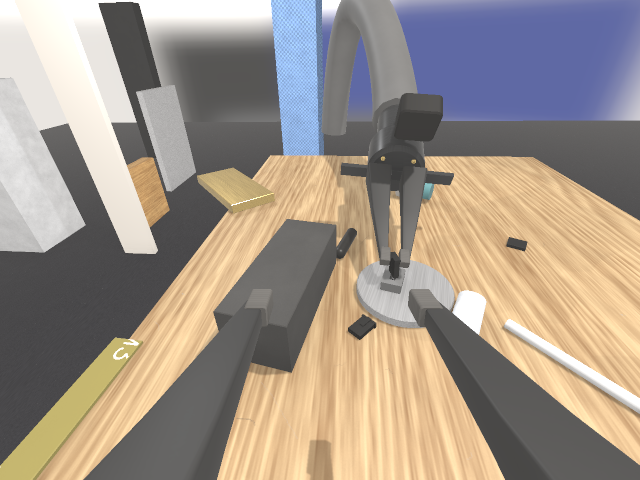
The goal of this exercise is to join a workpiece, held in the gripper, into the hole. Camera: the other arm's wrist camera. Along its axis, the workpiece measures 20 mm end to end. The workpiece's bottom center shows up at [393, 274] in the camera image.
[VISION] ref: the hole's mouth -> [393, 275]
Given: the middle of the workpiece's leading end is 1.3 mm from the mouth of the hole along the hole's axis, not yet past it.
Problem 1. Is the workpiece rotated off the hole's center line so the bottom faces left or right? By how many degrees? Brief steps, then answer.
Bottom at [393, 274]
20 mm back along its center line: [394, 256]
If it were straight, that would be at [396, 256]
The difference has a component of 1.2 px left
At about 1.15 px/mm, that's 1.2 / 1.15 = 1.0 mm
Its tail end leans asin(1.0 / 20) = 3° that way, so its bottom points right
=> right, 3°
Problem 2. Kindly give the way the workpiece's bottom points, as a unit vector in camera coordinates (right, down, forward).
[0.07, 0.86, 0.51]
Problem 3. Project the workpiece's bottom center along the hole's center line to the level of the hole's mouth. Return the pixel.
[393, 275]
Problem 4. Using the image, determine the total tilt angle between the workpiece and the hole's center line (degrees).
3°
